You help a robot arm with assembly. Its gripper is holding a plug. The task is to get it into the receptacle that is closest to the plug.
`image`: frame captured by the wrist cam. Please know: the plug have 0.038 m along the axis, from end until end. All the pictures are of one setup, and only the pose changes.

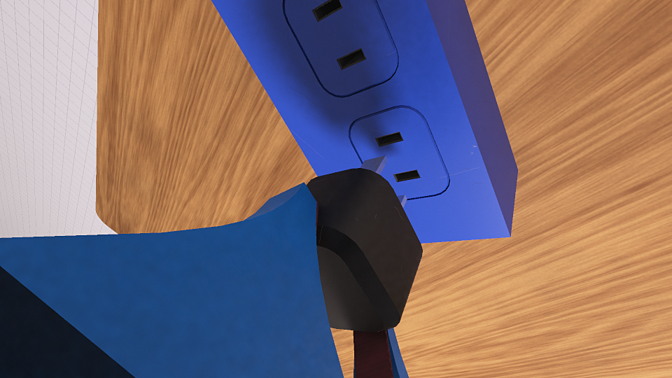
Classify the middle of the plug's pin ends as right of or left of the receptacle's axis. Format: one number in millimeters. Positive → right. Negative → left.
0
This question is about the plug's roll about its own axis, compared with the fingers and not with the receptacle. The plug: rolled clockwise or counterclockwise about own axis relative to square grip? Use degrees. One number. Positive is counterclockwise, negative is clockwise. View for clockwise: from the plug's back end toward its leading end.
0.0
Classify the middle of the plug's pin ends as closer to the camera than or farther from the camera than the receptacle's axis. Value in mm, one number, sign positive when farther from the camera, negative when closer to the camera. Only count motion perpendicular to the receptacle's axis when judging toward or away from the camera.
0
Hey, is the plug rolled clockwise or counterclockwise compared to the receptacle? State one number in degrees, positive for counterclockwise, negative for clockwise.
0.0
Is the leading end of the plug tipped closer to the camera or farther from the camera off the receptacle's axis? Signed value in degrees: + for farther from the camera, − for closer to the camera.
0.0
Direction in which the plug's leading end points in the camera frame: [0.41, -0.60, 0.69]
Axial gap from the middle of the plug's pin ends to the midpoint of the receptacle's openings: 10 mm

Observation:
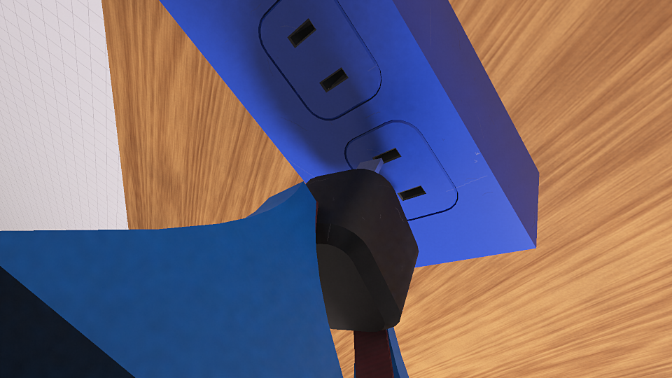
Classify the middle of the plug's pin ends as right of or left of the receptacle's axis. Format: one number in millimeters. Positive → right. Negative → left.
-4
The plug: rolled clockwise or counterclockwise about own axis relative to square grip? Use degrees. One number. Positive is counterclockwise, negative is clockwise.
-3.6
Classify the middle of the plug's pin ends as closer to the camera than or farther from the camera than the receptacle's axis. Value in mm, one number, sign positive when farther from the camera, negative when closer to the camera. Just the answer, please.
3
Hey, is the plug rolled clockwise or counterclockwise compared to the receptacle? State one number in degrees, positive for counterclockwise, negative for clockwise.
-12.7
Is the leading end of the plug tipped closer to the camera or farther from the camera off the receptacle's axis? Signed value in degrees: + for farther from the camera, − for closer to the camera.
3.3
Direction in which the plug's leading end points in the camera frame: [0.36, -0.58, 0.73]
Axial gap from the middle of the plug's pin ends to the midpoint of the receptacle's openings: 3 mm

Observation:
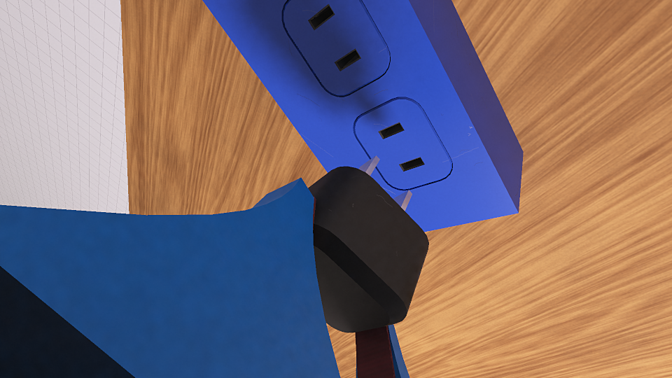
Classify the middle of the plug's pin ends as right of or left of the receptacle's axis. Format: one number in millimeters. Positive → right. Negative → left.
0
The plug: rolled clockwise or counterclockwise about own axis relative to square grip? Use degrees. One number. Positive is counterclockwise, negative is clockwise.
19.2
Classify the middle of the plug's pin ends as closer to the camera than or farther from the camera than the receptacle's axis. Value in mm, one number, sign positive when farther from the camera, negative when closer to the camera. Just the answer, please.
-2
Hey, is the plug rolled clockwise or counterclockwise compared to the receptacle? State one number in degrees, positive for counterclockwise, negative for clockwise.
12.4
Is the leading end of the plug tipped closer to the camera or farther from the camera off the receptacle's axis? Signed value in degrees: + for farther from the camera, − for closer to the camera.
-0.2
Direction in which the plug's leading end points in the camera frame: [0.41, -0.60, 0.69]
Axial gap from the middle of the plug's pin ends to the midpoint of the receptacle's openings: 18 mm

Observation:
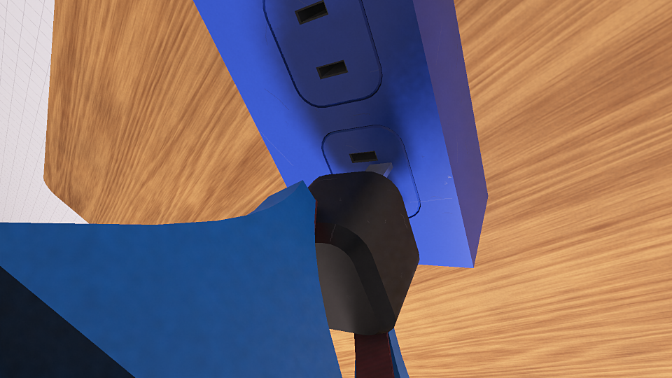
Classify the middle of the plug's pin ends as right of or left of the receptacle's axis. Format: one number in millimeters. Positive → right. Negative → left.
5
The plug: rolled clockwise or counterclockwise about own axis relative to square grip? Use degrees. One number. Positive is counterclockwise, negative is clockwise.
-7.4
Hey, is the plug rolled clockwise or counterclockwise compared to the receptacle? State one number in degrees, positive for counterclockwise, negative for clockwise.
0.5
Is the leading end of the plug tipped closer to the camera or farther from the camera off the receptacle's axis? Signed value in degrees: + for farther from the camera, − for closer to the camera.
2.4
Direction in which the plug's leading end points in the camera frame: [0.42, -0.55, 0.72]
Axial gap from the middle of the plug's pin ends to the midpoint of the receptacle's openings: 1 mm

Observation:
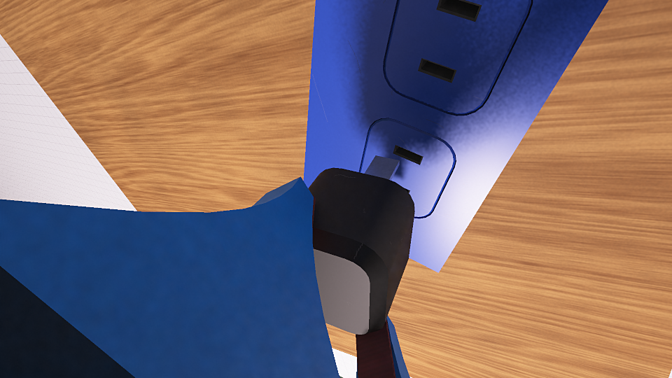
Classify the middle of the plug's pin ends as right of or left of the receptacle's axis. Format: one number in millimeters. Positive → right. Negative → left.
-2
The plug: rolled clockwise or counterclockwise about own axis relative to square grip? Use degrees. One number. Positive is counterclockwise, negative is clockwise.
-27.7
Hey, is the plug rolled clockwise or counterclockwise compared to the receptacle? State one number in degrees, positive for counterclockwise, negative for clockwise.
11.3
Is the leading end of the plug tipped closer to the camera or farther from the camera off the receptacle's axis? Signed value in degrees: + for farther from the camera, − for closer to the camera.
3.5
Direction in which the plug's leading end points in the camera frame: [0.41, -0.60, 0.69]
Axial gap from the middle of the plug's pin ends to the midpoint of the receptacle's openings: 5 mm

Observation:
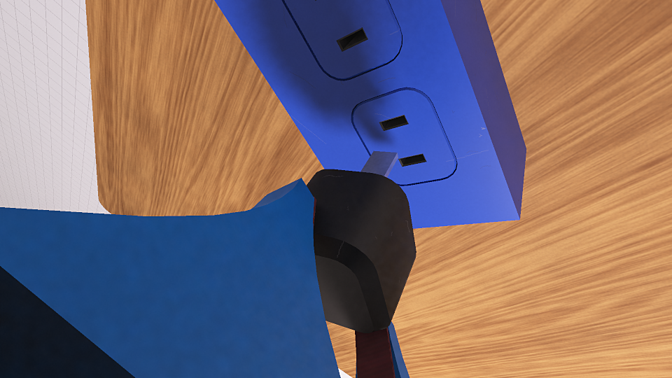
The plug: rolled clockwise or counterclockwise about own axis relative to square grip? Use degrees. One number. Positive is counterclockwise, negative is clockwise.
-17.3
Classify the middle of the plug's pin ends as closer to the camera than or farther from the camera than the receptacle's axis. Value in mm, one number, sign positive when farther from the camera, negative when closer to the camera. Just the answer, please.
2
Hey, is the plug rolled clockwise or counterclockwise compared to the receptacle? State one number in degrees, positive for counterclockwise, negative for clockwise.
-17.1
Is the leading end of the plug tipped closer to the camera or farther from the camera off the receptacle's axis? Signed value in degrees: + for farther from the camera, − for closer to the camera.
-1.0
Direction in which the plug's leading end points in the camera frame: [0.43, -0.65, 0.63]
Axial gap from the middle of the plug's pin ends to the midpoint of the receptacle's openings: 11 mm

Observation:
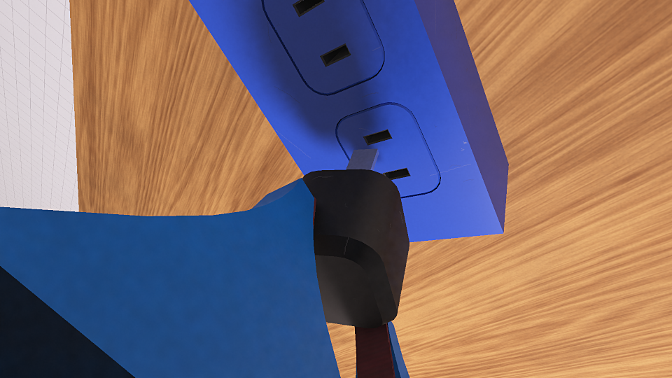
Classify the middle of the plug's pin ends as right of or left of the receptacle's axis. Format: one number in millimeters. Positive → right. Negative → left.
-2
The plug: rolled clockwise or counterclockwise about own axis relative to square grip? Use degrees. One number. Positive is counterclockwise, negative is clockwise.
-15.8
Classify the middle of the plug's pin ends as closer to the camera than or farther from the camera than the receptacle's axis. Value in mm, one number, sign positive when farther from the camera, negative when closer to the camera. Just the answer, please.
1
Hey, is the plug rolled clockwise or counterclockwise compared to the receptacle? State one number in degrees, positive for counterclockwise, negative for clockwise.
-16.1
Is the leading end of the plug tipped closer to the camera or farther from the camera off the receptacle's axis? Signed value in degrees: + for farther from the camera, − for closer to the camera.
-0.5
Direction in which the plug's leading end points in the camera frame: [0.28, -0.67, 0.68]
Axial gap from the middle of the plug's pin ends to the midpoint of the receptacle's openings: 7 mm

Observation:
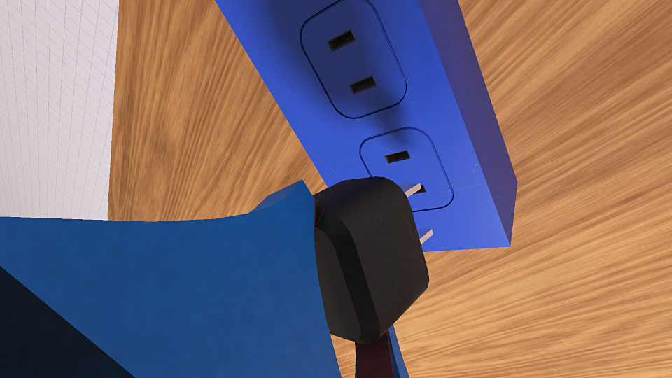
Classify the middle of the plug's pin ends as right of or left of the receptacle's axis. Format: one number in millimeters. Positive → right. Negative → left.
7
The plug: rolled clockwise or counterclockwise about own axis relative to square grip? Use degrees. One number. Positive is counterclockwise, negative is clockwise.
1.8
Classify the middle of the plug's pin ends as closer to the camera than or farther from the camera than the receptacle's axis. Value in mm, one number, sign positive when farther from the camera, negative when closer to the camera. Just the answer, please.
-5
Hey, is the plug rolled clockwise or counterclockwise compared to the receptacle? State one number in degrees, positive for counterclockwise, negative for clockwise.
-0.3
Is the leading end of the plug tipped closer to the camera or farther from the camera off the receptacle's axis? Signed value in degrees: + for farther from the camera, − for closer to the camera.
6.8
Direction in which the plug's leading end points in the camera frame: [0.67, -0.35, 0.66]
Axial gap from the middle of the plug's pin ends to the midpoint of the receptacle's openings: 17 mm
